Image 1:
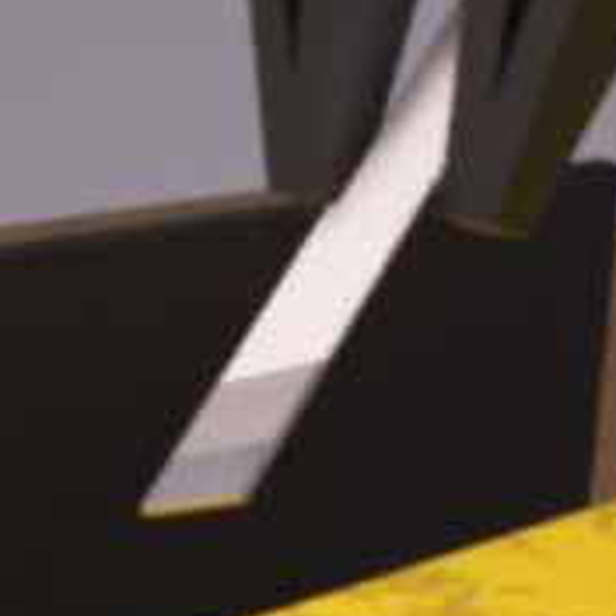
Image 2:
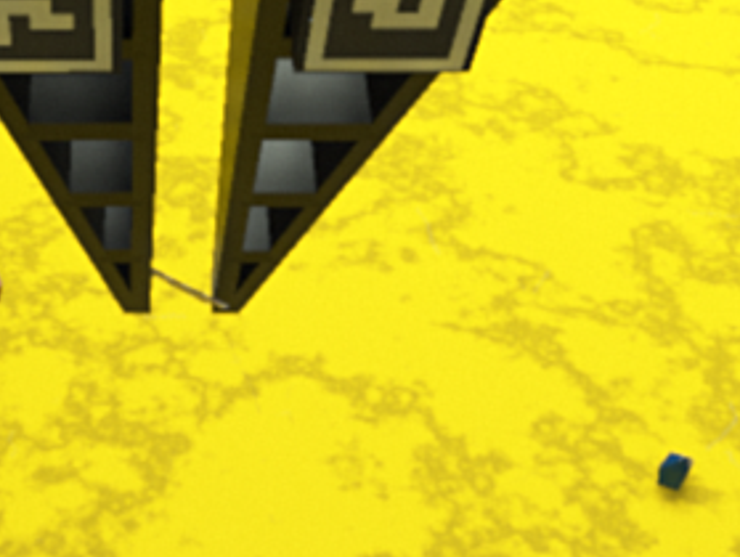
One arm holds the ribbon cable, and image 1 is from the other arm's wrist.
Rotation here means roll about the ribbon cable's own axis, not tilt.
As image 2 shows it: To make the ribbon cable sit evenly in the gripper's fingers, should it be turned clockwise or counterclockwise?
Counterclockwise
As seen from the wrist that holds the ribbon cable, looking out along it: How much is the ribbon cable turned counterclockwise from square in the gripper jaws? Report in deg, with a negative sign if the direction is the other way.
-27
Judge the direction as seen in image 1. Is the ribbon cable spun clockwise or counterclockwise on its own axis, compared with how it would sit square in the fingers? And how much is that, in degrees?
Counterclockwise, 27°
